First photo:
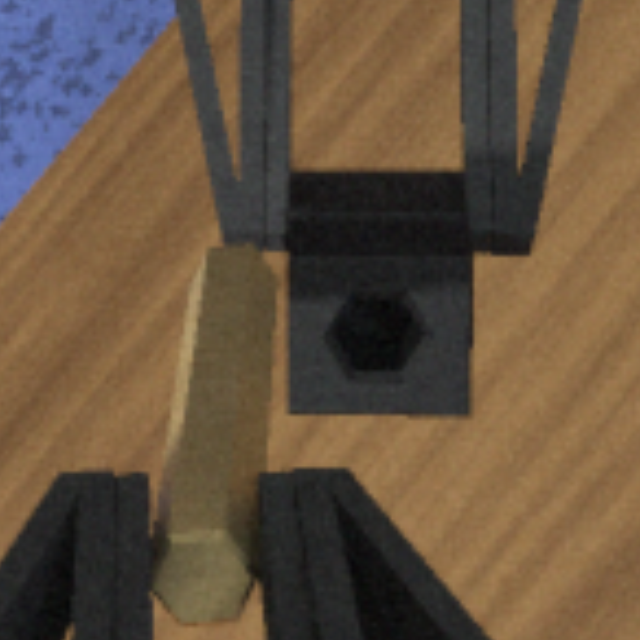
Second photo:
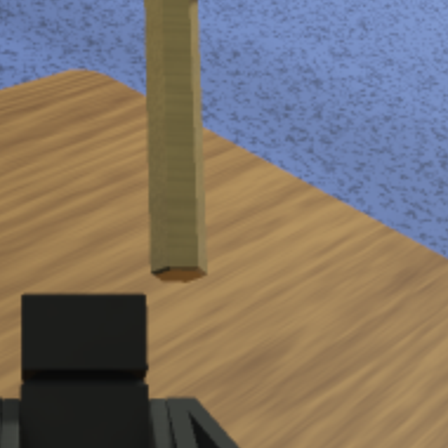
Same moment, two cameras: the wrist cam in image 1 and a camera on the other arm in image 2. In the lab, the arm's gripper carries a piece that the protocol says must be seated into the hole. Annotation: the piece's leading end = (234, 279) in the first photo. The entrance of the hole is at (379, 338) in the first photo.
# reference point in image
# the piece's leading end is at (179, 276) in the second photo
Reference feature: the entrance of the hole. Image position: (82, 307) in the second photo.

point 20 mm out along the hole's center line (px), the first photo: (383, 441)
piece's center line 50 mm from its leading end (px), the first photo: (204, 561)
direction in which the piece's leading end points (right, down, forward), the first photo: [0.09, -0.26, 0.96]
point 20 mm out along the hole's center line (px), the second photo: (81, 155)
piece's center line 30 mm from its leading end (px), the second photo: (172, 46)
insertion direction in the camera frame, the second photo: [0.00, 0.96, -0.29]
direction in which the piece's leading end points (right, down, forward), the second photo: [0.00, 0.96, -0.28]
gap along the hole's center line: 2.3 mm
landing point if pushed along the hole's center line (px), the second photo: (179, 294)
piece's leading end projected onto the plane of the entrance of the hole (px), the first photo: (235, 269)
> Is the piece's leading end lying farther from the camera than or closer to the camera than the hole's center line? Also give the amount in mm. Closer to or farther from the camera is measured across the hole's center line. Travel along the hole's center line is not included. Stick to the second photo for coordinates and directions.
closer, 5.0 mm
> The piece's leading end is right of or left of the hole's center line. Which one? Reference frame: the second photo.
right
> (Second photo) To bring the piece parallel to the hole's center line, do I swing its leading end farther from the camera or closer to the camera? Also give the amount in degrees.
closer, 1 deg
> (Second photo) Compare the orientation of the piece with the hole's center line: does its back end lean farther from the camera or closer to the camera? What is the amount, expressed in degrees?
closer, 1 deg
